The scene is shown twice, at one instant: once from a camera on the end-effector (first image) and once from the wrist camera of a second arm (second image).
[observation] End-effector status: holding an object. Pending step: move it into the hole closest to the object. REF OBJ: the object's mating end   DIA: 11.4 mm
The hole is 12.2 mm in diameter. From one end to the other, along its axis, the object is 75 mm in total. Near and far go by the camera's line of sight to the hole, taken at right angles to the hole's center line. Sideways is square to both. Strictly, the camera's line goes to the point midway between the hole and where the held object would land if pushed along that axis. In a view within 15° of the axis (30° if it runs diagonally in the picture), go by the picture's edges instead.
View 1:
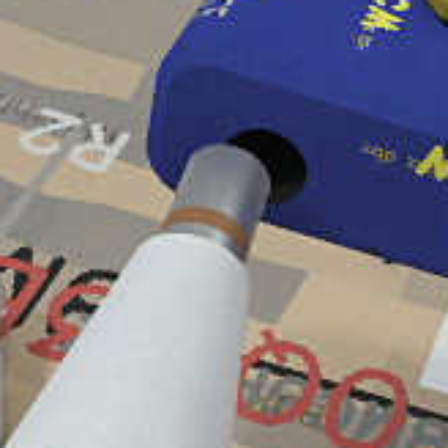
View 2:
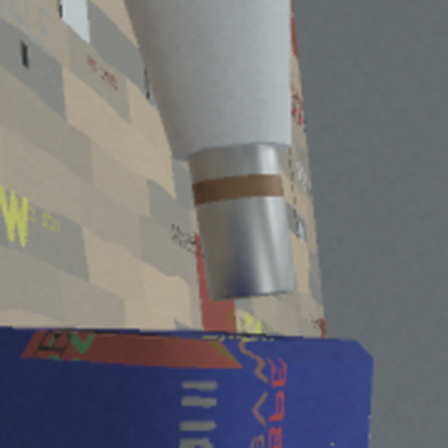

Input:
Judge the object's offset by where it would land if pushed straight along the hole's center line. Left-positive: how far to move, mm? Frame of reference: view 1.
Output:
-3.6 mm
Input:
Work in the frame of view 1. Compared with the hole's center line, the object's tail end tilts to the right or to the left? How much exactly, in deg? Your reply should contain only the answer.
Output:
right, 5°
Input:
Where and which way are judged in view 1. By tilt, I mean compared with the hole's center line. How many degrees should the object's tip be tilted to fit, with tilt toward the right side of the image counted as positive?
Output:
5°
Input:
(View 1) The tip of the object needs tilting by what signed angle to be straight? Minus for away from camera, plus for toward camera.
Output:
-10°
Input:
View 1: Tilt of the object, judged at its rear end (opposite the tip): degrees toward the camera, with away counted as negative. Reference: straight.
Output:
-10°
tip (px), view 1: [229, 174]
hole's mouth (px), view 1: [264, 167]
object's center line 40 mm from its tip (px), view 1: [143, 406]
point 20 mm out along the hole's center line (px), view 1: [225, 246]
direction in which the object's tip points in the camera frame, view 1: [0.09, -0.73, 0.68]
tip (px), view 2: [254, 296]
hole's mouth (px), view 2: [238, 334]
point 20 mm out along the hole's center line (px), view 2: [247, 178]
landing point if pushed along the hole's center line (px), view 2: [252, 334]
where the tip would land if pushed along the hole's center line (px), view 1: [239, 156]
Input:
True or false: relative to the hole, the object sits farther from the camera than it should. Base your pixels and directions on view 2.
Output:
True
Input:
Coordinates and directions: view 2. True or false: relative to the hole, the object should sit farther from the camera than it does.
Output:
False
